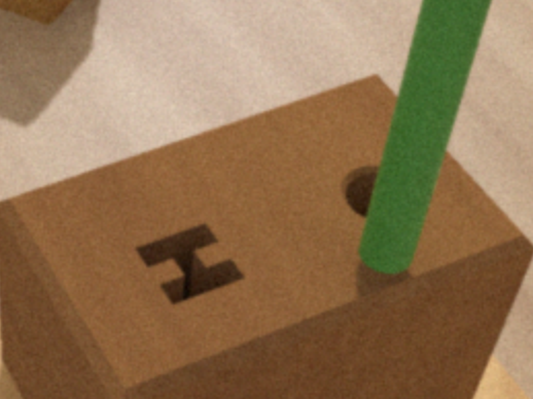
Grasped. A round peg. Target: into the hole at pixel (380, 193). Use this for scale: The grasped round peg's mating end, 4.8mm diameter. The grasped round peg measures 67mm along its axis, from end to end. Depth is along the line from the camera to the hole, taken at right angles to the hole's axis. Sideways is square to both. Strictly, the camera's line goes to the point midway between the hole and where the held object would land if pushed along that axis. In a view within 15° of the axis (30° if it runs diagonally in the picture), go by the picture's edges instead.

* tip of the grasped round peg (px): (385, 253)
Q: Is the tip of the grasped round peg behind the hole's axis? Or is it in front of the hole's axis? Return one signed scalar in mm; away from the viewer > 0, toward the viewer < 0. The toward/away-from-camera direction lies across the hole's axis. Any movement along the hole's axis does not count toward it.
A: -8.4
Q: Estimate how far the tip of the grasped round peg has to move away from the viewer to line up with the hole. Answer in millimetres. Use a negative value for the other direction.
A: 8.4
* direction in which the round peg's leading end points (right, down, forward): [0.01, 0.65, 0.76]
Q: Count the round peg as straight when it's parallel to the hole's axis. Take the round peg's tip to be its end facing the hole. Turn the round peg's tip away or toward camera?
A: away
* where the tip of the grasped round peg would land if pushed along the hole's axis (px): (383, 262)
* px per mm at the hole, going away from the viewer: 7.6
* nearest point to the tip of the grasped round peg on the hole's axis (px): (383, 183)
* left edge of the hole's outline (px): (346, 185)
